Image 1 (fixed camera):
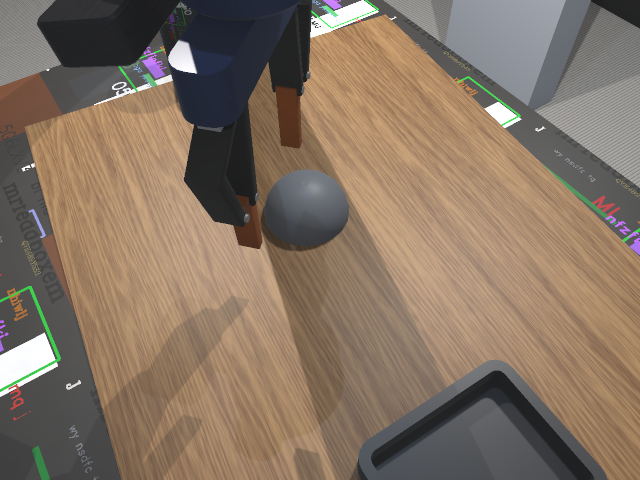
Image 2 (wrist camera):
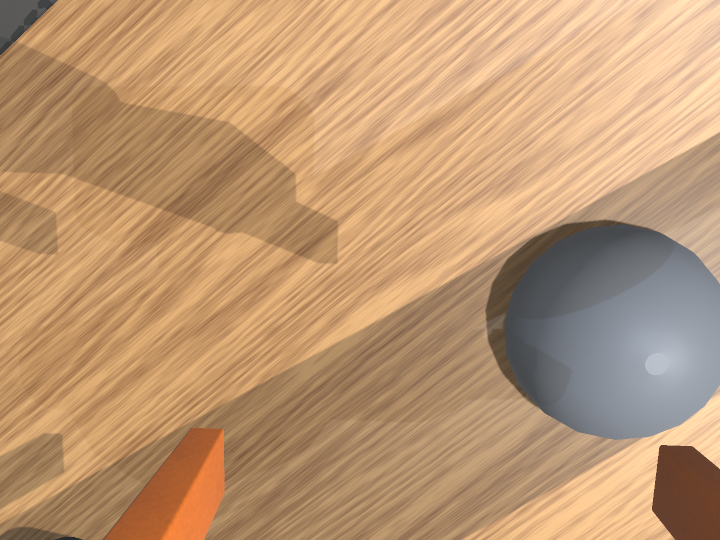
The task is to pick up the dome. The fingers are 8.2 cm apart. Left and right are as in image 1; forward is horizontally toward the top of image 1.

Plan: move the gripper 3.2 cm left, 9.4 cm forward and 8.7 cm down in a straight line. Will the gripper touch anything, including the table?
No
